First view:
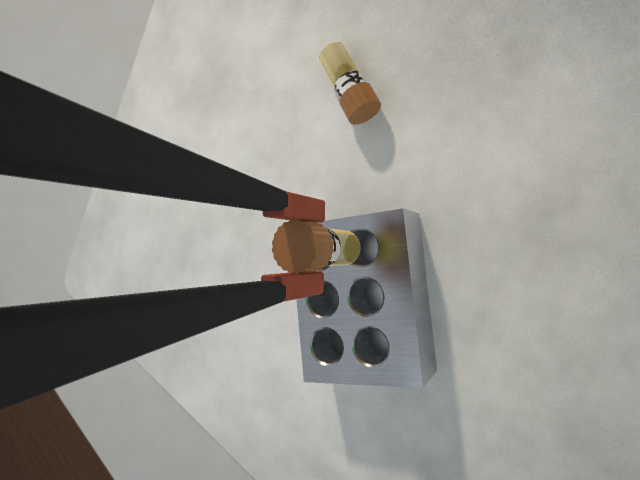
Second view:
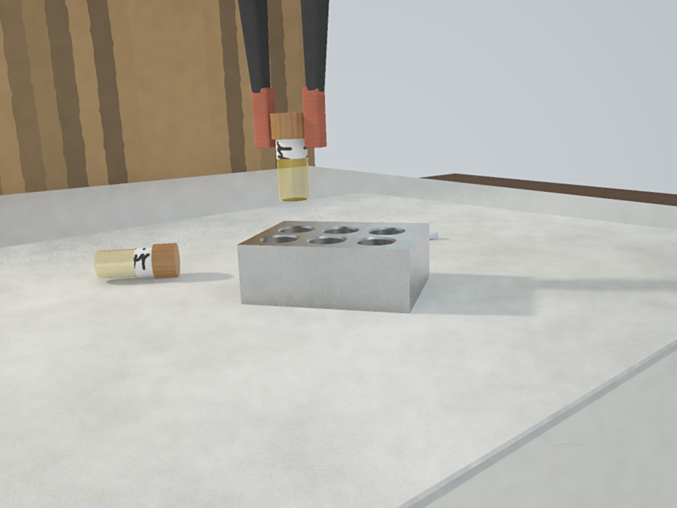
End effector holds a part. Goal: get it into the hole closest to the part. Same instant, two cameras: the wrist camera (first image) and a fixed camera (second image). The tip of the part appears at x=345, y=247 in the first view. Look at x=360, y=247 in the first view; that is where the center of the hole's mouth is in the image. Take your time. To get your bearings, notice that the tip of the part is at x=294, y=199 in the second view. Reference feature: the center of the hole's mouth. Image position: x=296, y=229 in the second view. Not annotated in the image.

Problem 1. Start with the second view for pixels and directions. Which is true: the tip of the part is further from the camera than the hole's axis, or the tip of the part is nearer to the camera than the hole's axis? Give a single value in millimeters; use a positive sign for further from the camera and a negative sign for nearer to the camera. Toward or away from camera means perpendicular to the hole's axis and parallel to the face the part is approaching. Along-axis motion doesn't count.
-0.7
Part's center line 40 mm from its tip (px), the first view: x=302, y=246
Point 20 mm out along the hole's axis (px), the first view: x=344, y=247
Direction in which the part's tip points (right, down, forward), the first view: [0.47, 0.03, 0.88]
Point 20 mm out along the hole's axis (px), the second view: x=294, y=193
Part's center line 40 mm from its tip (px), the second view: x=290, y=125
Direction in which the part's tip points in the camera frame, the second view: [0.04, 0.97, 0.23]
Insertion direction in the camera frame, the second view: [0.04, 0.97, 0.23]
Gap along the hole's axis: 16.8 mm
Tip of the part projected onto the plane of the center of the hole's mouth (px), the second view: x=296, y=229
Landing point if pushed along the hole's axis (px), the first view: x=359, y=248
